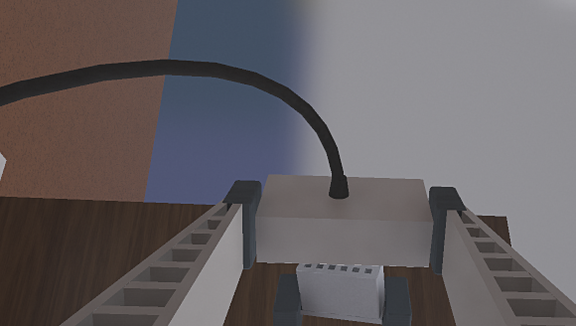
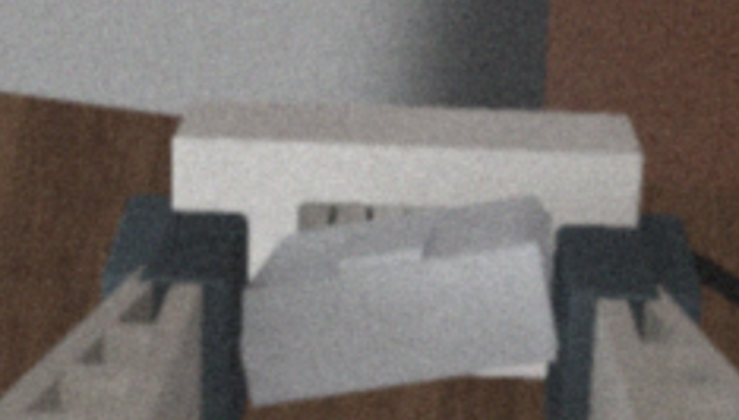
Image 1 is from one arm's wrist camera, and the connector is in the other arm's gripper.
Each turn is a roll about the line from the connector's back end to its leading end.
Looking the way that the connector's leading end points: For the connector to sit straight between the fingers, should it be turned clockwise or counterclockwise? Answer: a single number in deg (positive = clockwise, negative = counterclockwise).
14
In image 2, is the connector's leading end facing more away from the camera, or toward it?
away
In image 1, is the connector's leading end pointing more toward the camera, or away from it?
toward
